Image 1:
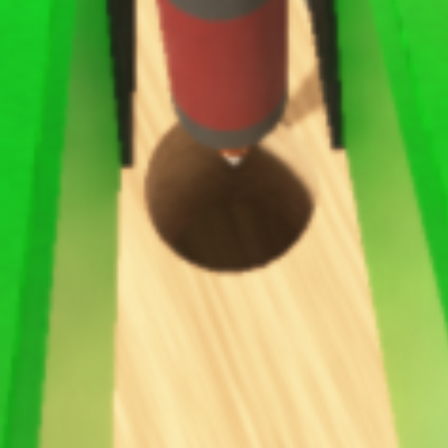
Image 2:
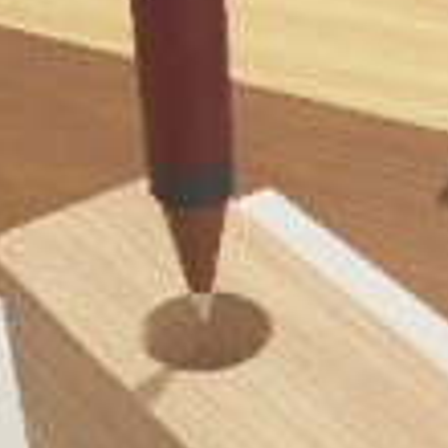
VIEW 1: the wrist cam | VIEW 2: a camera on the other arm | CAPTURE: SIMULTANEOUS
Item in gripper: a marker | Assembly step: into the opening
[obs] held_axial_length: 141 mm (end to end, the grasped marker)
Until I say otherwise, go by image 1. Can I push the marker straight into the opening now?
Yes. It's lined up and straight, so push it straight in.
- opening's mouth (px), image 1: (231, 186)
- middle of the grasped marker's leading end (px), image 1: (234, 157)
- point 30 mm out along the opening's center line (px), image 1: (224, 99)
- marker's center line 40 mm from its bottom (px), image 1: (225, 35)
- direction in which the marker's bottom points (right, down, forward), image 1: [0.01, 0.48, 0.88]
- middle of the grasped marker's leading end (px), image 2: (203, 318)
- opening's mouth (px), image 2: (205, 330)
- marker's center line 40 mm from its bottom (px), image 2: (183, 72)
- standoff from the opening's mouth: 4.0 mm
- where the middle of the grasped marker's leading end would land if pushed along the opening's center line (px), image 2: (205, 339)
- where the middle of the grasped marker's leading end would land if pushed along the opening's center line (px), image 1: (235, 167)
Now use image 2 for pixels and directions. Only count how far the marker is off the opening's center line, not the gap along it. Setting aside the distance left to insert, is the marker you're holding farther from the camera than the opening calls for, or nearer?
Nearer
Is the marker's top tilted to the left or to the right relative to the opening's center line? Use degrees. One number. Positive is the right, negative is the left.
0
